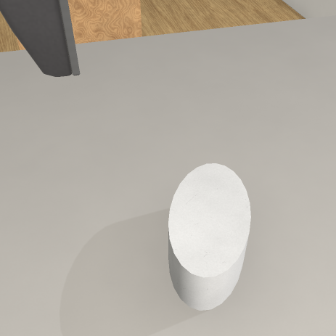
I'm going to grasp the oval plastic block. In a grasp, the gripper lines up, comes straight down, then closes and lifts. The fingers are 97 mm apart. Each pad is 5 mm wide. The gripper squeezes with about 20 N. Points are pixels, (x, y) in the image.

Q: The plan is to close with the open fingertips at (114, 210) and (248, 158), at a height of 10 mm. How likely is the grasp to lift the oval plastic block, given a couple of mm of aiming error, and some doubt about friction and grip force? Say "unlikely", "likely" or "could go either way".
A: unlikely
